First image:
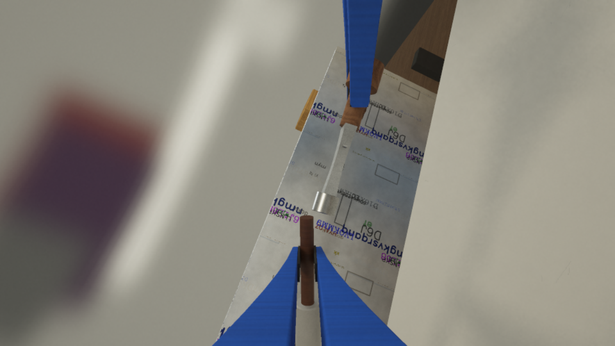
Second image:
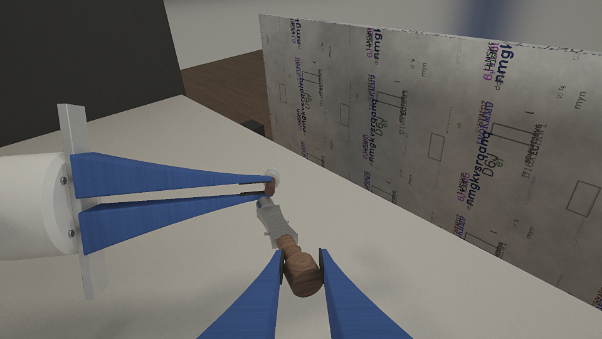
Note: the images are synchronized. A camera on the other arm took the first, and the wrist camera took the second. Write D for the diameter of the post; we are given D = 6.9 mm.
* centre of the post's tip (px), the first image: [306, 217]
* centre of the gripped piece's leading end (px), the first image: [322, 213]
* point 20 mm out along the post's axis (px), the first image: [306, 177]
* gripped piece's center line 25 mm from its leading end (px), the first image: [337, 163]
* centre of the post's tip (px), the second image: [269, 190]
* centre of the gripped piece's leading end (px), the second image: [264, 203]
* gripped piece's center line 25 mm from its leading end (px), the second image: [275, 223]
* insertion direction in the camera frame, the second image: [-0.05, -0.11, 0.99]
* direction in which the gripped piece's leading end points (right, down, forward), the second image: [-0.34, -0.39, 0.86]
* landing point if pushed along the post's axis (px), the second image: [264, 202]
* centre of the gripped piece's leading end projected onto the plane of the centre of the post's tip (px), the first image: [322, 219]
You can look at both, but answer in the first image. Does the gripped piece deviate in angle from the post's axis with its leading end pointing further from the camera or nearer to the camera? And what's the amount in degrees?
nearer, 17°
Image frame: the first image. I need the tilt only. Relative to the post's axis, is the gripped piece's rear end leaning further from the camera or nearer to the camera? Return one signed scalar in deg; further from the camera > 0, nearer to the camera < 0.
17
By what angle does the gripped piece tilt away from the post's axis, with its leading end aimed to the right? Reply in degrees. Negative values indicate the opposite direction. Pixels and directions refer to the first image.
-18
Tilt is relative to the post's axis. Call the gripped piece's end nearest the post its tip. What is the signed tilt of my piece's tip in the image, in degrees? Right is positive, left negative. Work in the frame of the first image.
-18°
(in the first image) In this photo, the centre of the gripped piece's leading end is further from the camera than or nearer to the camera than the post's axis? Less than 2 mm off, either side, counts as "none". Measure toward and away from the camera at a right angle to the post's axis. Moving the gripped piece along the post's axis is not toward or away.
nearer
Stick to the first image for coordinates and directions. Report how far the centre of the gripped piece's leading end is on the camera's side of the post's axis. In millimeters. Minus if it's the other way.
3.7
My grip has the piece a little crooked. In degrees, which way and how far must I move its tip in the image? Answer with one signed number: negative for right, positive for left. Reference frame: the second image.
-17°
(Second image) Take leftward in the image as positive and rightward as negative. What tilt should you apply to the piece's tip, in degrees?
-17°
